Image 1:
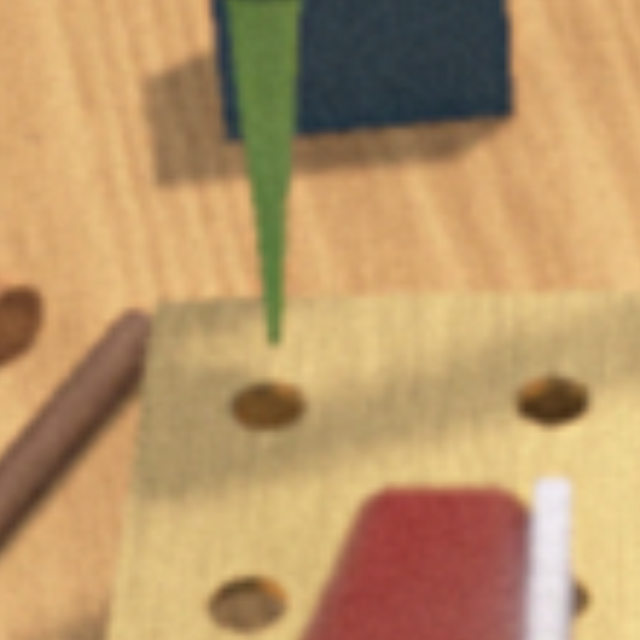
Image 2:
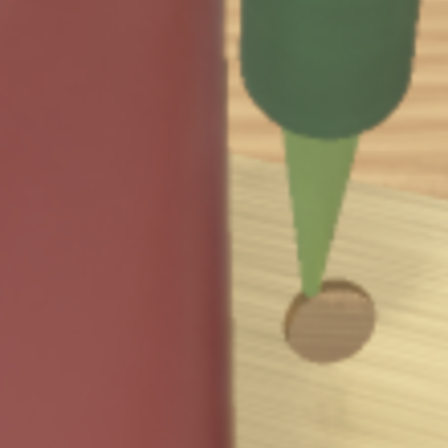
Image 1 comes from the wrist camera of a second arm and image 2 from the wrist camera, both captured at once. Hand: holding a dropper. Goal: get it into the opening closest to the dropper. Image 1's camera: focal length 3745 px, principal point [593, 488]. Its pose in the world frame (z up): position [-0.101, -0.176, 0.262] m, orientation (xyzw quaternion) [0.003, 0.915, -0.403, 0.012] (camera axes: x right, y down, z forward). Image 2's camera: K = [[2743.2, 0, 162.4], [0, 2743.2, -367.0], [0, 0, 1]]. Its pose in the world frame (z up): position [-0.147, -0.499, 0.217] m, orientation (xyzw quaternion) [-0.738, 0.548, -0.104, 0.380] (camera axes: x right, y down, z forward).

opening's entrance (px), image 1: [268, 406]
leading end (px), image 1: [275, 344]
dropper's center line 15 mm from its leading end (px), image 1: [269, 185]
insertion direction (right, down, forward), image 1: [0.02, 0.74, 0.68]
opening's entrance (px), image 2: [329, 320]
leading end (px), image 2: [310, 288]
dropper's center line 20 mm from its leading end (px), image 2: [319, 163]
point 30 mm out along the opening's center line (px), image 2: [227, 88]
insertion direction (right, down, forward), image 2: [0.26, 0.67, 0.69]
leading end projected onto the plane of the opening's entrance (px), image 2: [331, 335]
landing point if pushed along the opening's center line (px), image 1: [281, 401]

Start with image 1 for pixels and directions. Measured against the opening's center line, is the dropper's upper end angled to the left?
no

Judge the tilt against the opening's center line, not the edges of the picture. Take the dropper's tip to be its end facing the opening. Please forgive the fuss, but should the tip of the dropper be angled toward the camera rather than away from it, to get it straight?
No

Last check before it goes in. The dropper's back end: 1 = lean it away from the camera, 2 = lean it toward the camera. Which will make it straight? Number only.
2

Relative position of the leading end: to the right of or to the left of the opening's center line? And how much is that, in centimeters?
0.12 cm right
